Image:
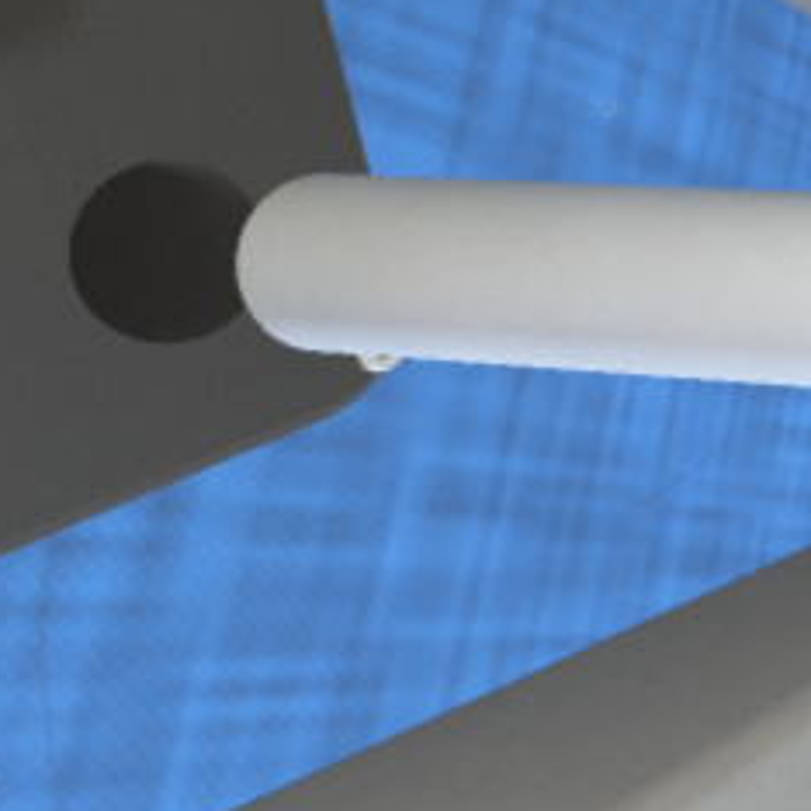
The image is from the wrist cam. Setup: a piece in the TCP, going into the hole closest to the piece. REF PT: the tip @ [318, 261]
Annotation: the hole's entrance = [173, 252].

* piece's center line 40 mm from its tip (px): [752, 285]
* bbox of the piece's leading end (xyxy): [236, 183, 391, 341]
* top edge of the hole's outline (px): [181, 160]
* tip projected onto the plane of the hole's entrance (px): [173, 252]
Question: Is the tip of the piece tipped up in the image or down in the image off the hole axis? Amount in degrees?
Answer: 0°
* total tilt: 0°
